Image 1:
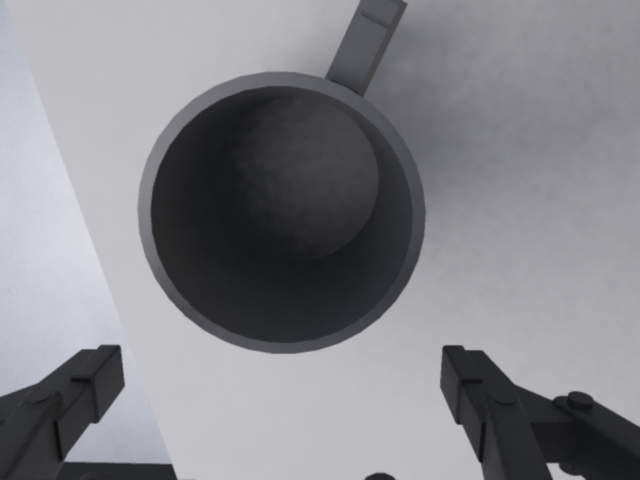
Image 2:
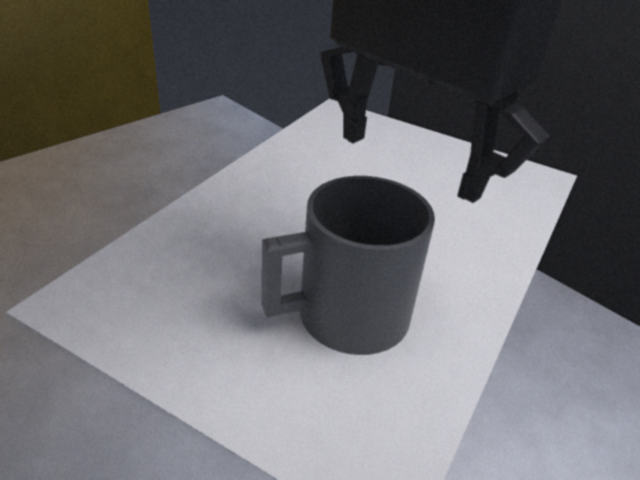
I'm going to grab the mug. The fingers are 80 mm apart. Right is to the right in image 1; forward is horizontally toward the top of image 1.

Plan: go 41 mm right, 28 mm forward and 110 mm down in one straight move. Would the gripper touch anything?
Yes
